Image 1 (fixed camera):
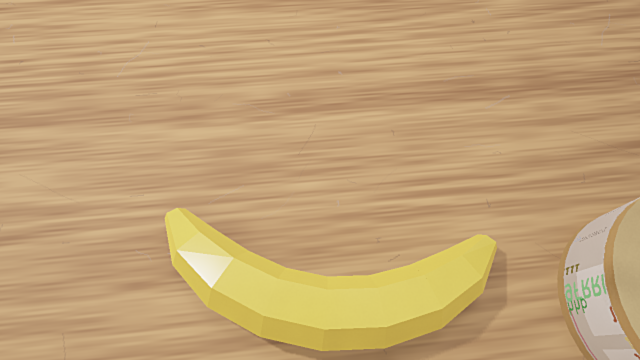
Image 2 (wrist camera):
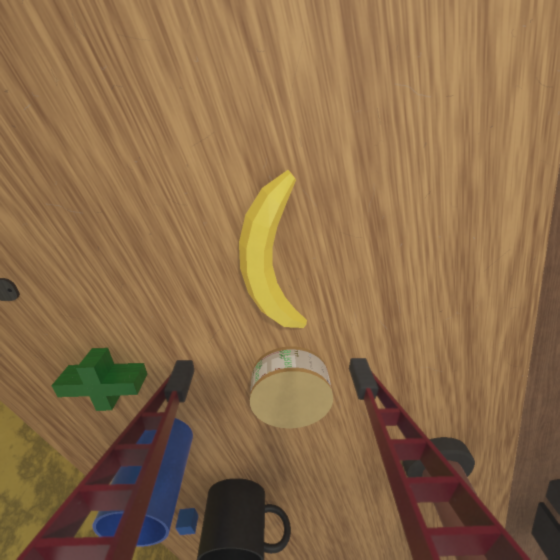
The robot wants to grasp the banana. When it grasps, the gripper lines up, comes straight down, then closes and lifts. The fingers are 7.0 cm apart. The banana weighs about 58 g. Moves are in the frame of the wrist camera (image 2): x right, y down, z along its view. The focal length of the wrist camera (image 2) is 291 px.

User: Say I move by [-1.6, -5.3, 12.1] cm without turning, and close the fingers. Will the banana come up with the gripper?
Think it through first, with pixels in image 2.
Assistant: Open fingertips: [216, 263] and [297, 263]
Their height above the table: 0.7 cm
Way in: clear.
The fingers overlap it by 1.7 cm from their tips.
Width at the pads: 2.8 cm
Once gripped, the pads press on it about 5° from head-on.
Weight: about 58 g
Center of mass: [266, 265], 0.6 cm horizontally from the middle of where it's gripped
The pads can hold that.
Answer: Yes
